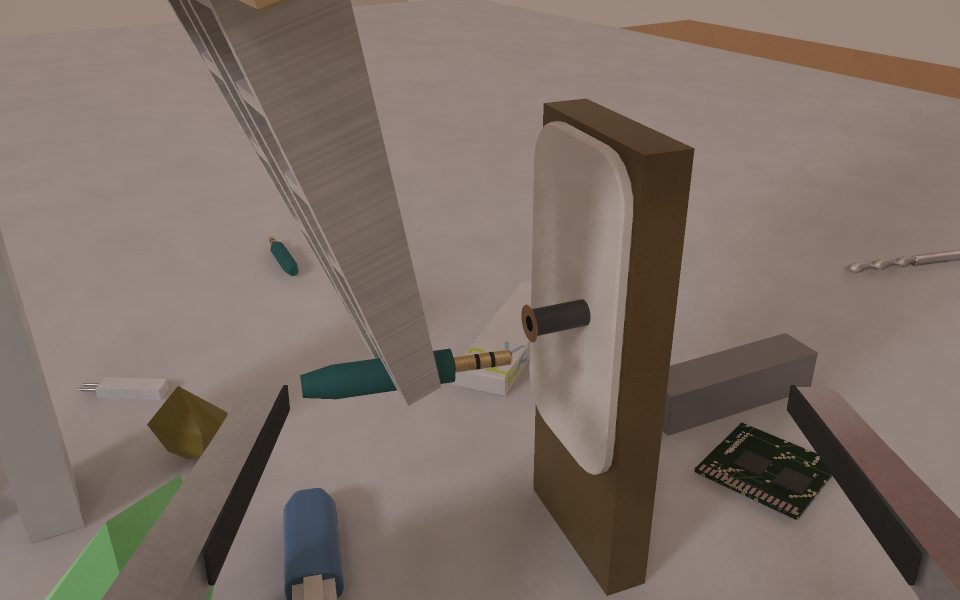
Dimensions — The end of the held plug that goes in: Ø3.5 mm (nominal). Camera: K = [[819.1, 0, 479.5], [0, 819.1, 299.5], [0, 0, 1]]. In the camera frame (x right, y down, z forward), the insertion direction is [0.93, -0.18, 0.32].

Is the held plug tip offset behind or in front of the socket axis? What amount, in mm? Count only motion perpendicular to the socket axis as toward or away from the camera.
In front, 8.8 mm
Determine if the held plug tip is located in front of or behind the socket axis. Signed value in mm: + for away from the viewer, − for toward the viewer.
-8.8
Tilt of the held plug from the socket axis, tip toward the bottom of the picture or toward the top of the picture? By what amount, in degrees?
Down, 4°
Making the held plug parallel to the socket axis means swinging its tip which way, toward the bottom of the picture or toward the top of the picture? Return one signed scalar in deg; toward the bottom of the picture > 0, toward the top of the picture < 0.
-4
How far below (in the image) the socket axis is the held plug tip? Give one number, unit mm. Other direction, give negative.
6.8
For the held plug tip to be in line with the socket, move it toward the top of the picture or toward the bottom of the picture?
Up
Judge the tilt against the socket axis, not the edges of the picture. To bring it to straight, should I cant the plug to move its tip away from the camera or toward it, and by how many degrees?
Tip away from the camera, 6°
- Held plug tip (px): (511, 356)
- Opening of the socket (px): (529, 323)
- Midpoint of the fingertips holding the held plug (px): (409, 378)
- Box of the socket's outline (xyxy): [526, 315, 532, 331]
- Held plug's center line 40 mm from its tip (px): (336, 381)
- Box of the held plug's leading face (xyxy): [509, 351, 512, 362]
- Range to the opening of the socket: 20.1 cm
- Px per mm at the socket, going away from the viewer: 1.5
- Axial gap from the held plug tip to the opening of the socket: 9.7 mm
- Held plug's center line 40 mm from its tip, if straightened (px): (339, 394)
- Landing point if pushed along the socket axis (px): (549, 348)
